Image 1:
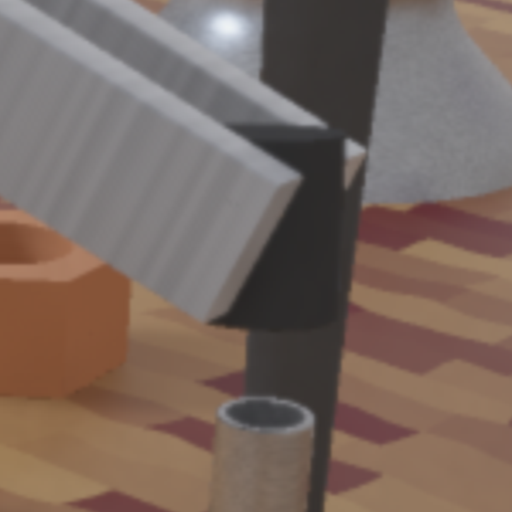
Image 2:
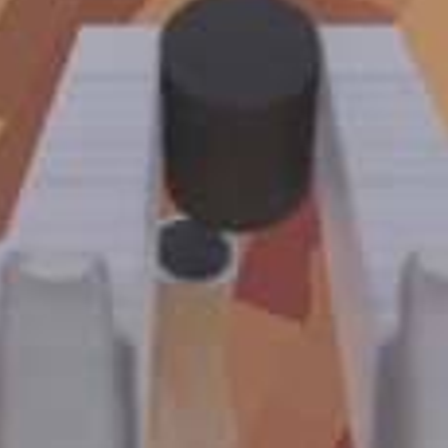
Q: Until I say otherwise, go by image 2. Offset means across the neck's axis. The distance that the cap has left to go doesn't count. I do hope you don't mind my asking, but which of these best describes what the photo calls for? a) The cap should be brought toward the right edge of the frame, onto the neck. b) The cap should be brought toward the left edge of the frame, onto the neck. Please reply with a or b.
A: b

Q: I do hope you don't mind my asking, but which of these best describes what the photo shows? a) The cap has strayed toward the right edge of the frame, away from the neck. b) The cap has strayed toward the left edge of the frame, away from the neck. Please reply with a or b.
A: a

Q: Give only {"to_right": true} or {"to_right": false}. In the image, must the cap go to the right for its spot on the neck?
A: {"to_right": false}

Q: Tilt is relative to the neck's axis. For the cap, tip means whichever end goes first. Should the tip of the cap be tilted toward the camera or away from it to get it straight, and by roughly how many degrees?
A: Toward the camera, 6°

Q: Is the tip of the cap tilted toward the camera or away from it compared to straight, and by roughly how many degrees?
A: Away from the camera, 6°

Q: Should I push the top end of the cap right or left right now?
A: Right

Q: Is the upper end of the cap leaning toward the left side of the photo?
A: Yes

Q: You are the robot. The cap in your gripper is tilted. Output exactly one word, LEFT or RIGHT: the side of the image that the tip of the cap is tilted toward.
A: RIGHT
